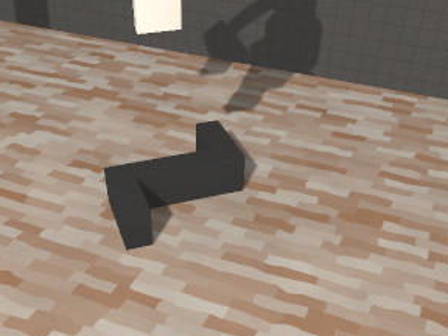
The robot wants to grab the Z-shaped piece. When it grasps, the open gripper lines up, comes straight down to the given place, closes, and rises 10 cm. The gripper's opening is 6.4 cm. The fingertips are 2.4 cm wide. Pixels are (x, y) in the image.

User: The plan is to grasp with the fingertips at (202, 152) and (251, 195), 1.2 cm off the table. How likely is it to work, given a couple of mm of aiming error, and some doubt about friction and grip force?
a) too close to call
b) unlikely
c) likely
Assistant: b
